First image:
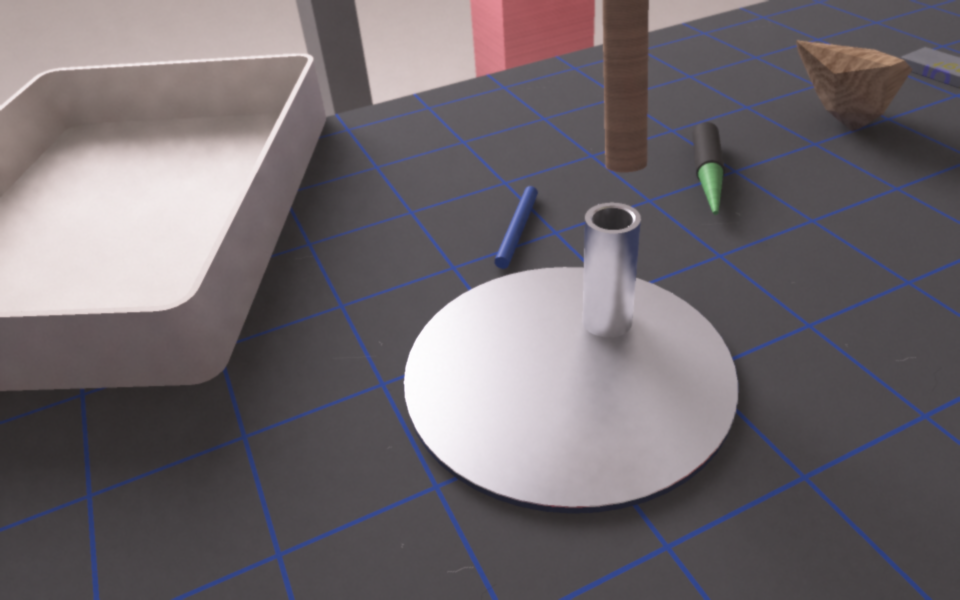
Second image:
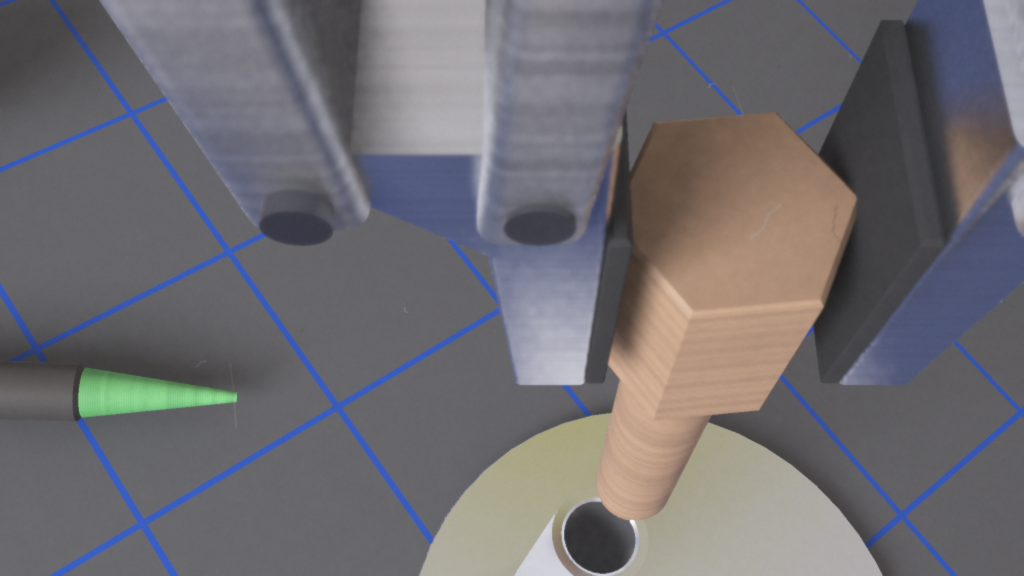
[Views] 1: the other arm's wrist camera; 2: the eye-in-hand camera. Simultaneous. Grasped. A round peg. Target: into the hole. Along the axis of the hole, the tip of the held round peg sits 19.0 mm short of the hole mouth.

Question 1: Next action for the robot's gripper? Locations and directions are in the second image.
Swing the round peg's back end 10° to the right and 4° toward the top of the picture, pivoting on its tip. Shift the round peg 0.9 mm to the left and 3.1 mm toward the bottom of the picture. Then push it straight in.
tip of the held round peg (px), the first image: [626, 165]
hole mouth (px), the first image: [612, 217]
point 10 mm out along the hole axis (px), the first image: [614, 189]
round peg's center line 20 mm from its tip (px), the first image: [625, 96]
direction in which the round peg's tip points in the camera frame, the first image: [0.10, 0.86, 0.49]
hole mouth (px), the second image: [600, 536]
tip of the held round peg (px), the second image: [633, 483]
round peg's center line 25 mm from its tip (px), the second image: [651, 435]
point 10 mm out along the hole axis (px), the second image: [614, 518]
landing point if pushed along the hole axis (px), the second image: [604, 518]
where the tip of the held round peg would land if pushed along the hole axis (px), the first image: [622, 219]
